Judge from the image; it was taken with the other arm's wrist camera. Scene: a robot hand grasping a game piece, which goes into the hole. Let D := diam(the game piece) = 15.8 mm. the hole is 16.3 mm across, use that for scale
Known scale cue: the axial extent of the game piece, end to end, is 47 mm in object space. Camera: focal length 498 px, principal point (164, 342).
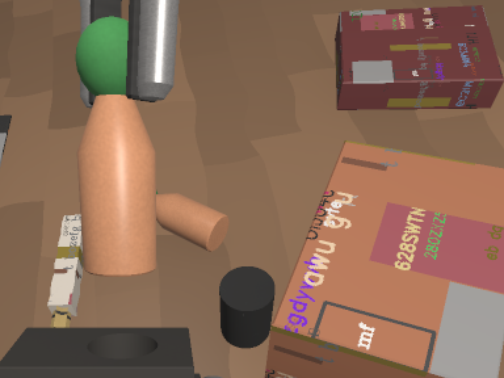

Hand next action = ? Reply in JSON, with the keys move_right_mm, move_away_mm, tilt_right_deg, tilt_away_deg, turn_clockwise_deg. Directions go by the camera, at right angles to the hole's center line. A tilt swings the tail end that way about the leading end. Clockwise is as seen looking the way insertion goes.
{"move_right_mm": 0.0, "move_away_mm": 0.0, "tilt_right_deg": 0, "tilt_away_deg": 0, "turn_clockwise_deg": 0}
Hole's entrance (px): (122, 345)
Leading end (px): (120, 269)
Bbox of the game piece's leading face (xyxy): [86, 262, 153, 277]
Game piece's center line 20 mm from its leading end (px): (117, 172)
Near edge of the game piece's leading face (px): (120, 277)
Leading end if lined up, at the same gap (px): (120, 269)
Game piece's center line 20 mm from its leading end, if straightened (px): (117, 172)
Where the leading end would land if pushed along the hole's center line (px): (122, 345)
